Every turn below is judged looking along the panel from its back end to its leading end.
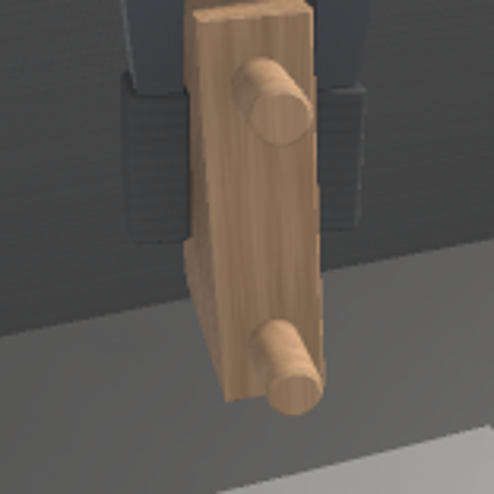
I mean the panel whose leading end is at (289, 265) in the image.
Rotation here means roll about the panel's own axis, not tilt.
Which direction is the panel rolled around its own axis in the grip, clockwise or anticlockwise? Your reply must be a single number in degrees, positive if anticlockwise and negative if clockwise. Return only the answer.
-4
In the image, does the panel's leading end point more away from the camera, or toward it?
toward
